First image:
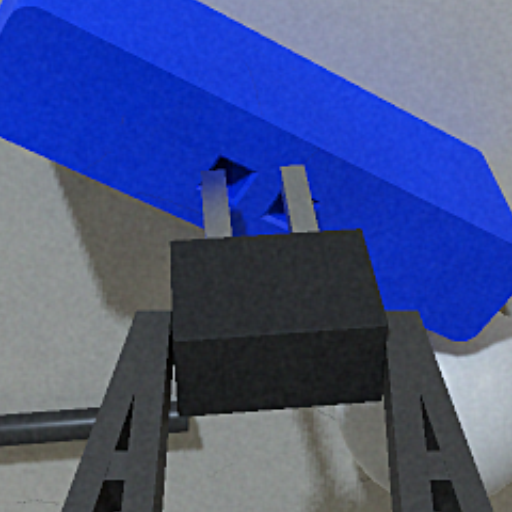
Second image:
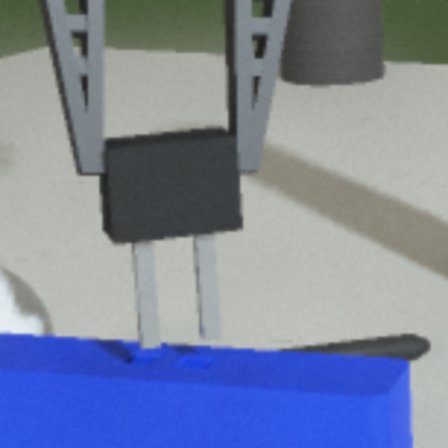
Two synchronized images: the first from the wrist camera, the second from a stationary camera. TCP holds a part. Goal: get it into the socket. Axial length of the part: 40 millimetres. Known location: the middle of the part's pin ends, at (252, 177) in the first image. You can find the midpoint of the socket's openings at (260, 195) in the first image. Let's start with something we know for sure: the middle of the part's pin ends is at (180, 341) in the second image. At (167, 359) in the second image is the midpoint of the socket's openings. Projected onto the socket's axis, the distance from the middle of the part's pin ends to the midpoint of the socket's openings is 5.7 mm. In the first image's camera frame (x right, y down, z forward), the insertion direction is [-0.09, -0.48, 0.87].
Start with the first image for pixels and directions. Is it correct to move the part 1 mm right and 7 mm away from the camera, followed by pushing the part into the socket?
Not yet. Swing the part's rear end 2° toward the camera, pivoting on its tip. Roll it 32° clockwise, as seen from its rear end. Then make that move, and slide it straight in.
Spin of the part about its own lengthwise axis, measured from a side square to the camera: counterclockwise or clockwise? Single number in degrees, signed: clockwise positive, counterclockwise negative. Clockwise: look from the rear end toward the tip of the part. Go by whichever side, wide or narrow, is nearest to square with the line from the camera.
6
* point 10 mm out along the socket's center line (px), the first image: (264, 232)
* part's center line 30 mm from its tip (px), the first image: (272, 314)
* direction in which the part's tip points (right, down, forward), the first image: [-0.11, -0.52, 0.85]
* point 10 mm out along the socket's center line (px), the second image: (165, 310)
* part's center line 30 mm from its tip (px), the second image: (169, 188)
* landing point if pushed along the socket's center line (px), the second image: (182, 370)
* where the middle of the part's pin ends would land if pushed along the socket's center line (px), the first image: (250, 157)
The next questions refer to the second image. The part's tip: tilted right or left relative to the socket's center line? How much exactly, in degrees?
right, 1°
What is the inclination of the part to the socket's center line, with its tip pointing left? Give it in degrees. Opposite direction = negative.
-1
